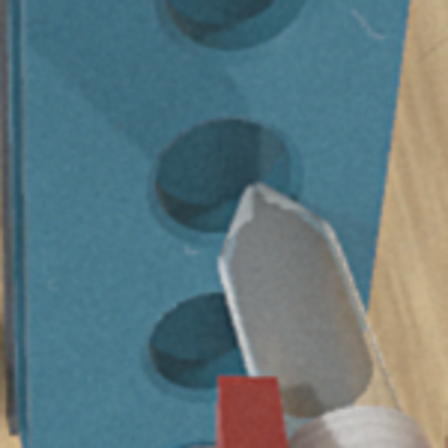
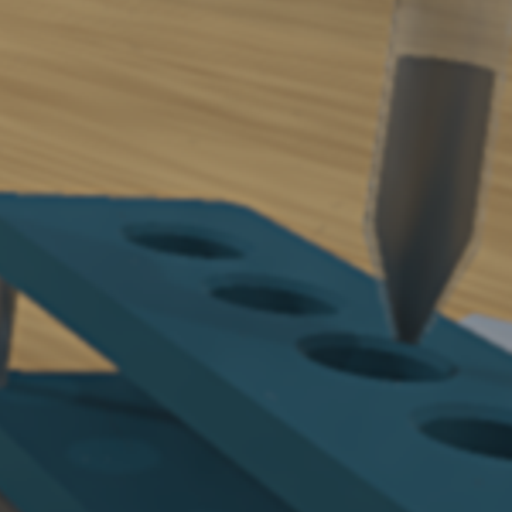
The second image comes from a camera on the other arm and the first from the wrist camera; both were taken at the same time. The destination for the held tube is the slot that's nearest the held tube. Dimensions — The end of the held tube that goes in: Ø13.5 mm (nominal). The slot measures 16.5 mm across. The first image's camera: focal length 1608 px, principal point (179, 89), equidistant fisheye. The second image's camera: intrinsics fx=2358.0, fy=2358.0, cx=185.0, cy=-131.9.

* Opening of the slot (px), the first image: (225, 183)
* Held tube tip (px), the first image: (257, 195)
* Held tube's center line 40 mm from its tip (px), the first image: (337, 430)
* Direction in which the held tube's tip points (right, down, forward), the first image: [-0.16, -0.53, 0.84]
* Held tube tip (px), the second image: (406, 340)
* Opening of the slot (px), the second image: (376, 357)
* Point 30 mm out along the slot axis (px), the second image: (413, 99)
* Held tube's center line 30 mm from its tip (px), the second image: (443, 83)
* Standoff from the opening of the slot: 2 mm
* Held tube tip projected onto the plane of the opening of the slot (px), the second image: (404, 358)
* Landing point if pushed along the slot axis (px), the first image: (254, 184)
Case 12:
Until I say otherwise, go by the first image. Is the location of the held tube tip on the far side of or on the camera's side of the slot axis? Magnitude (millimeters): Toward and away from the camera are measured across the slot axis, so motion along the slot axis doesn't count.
Far side, 1 mm
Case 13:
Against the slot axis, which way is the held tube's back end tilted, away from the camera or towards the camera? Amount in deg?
0.0°
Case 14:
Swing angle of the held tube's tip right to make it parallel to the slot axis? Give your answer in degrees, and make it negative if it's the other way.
0.0
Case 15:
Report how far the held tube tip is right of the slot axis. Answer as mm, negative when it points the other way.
3
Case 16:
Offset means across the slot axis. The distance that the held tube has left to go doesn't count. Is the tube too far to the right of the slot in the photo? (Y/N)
Y
